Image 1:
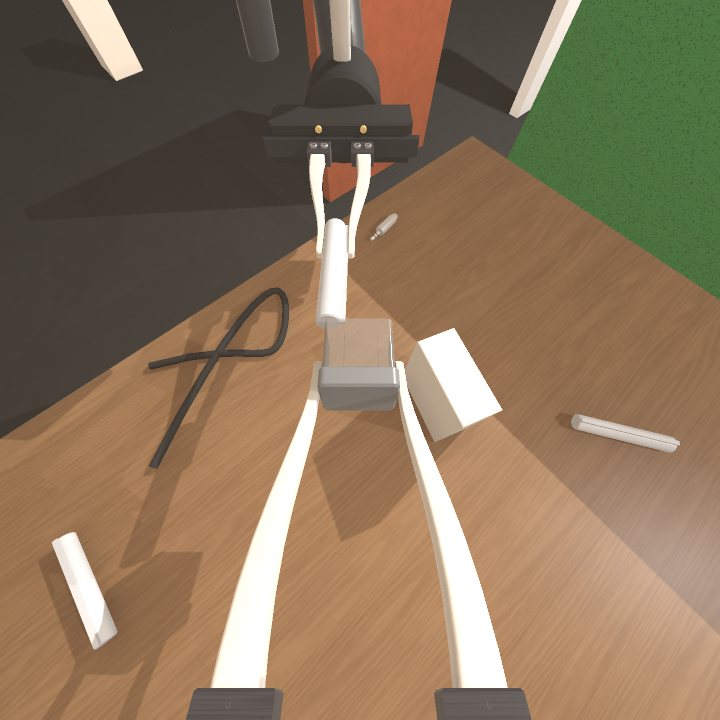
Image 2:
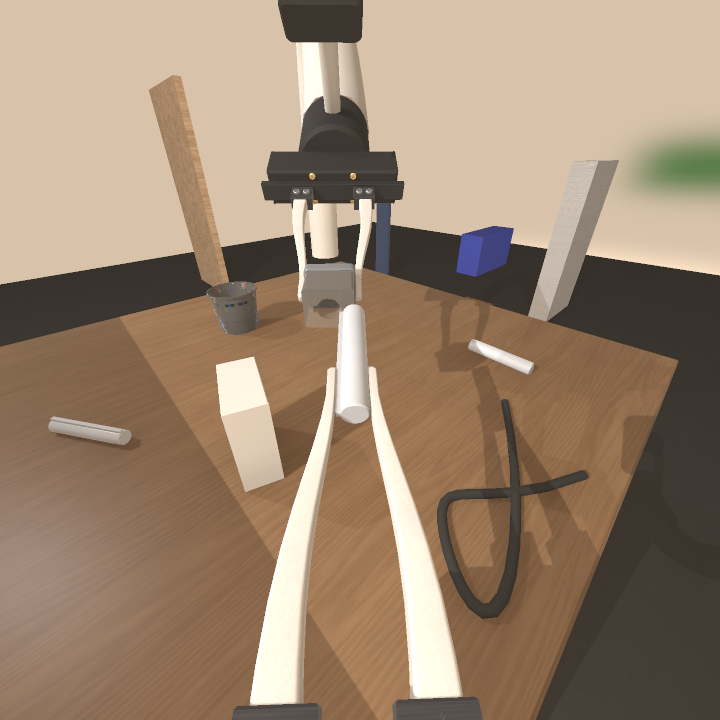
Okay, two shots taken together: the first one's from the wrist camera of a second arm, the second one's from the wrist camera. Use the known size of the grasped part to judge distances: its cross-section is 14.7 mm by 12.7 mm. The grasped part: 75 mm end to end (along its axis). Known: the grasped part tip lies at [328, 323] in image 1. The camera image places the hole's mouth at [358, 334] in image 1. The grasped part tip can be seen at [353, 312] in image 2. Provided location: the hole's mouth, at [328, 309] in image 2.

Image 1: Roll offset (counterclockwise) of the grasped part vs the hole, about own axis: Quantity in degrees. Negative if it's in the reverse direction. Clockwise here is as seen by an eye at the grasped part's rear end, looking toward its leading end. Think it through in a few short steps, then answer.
Across its leading end, its midline runs from [315, 322] to [341, 323]
Matched to the hole, that would run from [315, 322] to [341, 323]
So it's rolled about 0°
Answer: 0

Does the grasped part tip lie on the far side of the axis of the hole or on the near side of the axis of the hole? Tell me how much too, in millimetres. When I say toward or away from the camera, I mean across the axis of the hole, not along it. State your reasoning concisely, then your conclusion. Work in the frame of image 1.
Image 1: leading end at [328, 323], hole at [358, 334]
Image 2: leading end at [353, 312], hole at [328, 309]
Let g be the gap along the axis, d the offset away from image 1's camera, and s the offset to the right in image 1
s ≈ -15.1 mm
In image 1 it looks 5.9 mm out along the axis: 0.83 g - 0.55 d - 0.03 s = 5.9
In image 2 it looks 0.6 mm out along the axis: 0.52 g + 0.84 d + 0.17 s = 0.6
Solving: g = 6.4 mm, d = -0.2 mm
Answer: 0.2 mm to the near side

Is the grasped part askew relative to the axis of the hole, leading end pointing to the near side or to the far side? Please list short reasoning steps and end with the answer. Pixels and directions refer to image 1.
Leading end at [328, 323]
50 mm back along its center line: [333, 254]
If it were straight, that would be at [332, 252]
The difference has a component of 1.8 px to the far side
At about 1.35 px/mm, that's 1.8 / 1.35 = 1.3 mm
Its rear end leans asin(1.3 / 50) = 1° that way, so its leading end points to the near side
Answer: near side
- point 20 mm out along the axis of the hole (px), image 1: [358, 302]
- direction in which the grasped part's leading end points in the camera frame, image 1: [-0.01, 0.85, -0.53]
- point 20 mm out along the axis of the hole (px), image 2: [326, 327]
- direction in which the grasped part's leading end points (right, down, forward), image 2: [-0.02, -0.65, 0.76]
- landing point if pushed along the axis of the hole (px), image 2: [353, 307]
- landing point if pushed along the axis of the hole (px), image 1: [327, 333]
